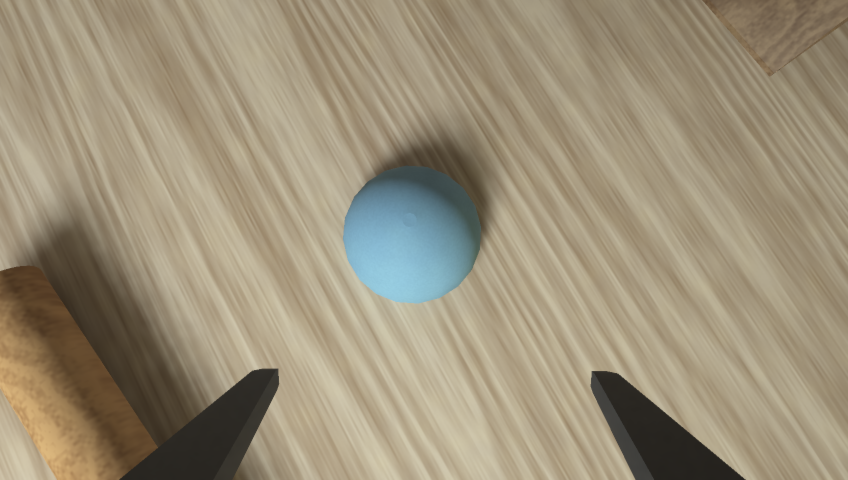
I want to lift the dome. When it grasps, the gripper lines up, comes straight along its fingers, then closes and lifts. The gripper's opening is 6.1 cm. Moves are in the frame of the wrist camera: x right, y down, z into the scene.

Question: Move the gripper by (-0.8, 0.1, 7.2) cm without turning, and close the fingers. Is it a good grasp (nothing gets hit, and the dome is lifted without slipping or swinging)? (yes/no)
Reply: no
